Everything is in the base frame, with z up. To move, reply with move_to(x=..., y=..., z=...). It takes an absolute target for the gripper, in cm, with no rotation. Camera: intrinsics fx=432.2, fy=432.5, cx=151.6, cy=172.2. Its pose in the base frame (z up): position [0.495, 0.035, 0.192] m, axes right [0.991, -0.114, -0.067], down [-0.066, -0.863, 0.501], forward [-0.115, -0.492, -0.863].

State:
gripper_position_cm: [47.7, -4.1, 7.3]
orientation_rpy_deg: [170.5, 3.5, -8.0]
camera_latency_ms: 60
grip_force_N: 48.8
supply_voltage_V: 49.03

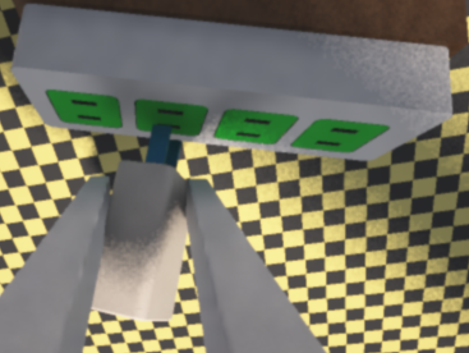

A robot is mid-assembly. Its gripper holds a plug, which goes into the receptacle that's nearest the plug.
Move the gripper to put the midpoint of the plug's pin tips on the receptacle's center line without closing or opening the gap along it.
move_to(x=47.8, y=-3.8, z=7.6)
